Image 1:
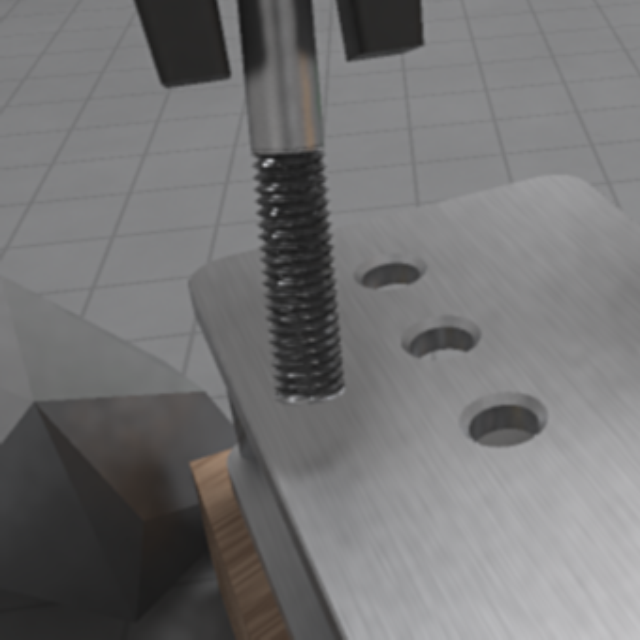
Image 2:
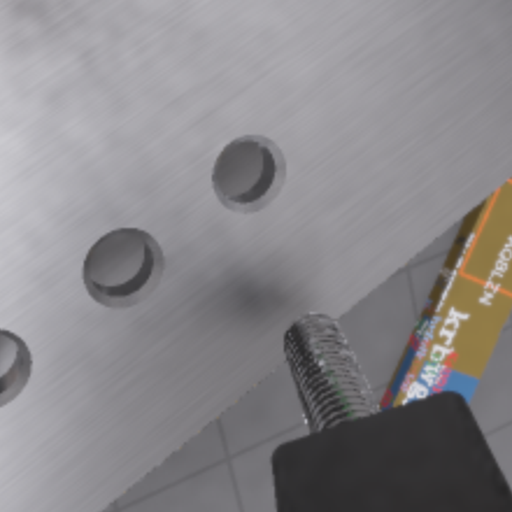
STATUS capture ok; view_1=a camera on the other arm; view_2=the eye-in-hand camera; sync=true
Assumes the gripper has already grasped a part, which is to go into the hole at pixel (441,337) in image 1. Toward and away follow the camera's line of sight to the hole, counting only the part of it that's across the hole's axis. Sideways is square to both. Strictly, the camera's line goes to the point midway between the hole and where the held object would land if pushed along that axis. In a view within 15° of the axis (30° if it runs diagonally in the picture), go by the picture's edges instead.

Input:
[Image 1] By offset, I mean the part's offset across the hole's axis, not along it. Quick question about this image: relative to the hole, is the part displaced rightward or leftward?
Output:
It's displaced leftward.
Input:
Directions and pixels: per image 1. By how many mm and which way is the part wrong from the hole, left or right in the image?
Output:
20 mm left
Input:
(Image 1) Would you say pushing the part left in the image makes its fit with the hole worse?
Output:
Yes
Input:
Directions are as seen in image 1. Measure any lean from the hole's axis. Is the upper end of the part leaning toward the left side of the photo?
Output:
No
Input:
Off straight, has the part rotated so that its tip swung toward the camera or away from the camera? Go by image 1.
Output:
Toward the camera
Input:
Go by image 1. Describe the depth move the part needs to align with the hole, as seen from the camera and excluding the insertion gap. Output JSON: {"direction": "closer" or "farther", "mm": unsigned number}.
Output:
{"direction": "farther", "mm": 23}
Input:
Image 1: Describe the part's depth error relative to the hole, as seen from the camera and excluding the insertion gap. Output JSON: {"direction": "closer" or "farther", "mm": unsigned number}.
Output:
{"direction": "closer", "mm": 23}
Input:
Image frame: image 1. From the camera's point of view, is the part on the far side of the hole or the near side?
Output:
The near side
